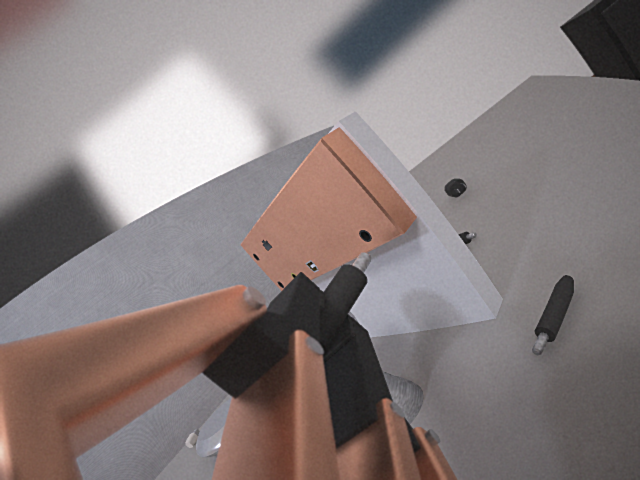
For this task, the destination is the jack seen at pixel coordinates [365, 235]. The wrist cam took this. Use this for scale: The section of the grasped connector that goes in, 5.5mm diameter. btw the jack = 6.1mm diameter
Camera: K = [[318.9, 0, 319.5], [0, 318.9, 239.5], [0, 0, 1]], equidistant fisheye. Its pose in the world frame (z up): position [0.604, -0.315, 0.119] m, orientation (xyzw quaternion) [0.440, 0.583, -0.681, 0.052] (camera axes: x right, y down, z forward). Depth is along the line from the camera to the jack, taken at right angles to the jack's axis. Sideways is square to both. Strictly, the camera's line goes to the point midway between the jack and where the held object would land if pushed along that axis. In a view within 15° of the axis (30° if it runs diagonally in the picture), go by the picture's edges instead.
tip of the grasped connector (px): [366, 255]
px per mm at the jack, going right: 1.8
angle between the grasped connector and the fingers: 49°
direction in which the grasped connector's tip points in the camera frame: [0.52, -0.65, 0.55]
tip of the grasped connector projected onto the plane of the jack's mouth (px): [406, 207]
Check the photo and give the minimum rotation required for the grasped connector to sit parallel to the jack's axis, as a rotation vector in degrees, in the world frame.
[0, -6, -1]
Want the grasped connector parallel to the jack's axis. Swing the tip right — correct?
yes
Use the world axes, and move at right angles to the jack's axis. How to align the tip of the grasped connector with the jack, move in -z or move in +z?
-z
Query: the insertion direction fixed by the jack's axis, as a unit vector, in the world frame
[-1.00, 0.00, 0.00]
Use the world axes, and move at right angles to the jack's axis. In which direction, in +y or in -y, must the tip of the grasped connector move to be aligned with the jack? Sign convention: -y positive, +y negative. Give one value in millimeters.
38
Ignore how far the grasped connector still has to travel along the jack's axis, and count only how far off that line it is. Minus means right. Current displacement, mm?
-7 mm
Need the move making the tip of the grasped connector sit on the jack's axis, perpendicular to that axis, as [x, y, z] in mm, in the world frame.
[0.0, -37.7, -1.5]
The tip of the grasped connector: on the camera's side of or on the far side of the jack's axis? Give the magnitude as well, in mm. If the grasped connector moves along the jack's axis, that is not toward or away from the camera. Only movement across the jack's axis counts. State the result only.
37 mm to the camera's side
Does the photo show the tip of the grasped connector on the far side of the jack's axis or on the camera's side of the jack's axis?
camera's side
